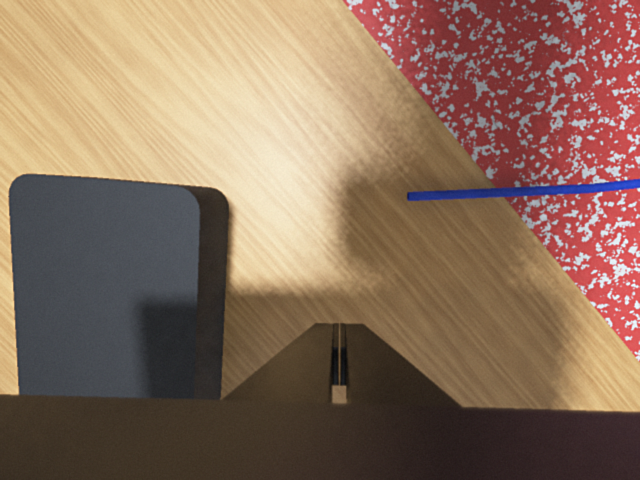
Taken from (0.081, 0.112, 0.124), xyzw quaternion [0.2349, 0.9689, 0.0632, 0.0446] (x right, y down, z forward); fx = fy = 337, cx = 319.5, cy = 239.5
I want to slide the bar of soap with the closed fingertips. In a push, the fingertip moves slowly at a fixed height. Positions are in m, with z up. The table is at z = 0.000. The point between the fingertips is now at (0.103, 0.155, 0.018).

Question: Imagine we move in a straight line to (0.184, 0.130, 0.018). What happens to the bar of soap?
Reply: It slides, and turns clockwise by about 40° (seen from above).

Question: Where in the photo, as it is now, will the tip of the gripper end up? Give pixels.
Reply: (98, 374)

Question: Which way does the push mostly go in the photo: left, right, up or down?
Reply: left

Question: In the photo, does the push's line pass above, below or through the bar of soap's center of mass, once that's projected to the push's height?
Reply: Below it

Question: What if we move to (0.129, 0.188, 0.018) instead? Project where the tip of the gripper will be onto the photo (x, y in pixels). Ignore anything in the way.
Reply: (314, 450)

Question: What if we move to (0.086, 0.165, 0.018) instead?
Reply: (397, 343)

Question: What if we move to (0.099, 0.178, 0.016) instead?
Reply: (379, 390)

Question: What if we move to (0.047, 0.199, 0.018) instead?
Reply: (553, 383)
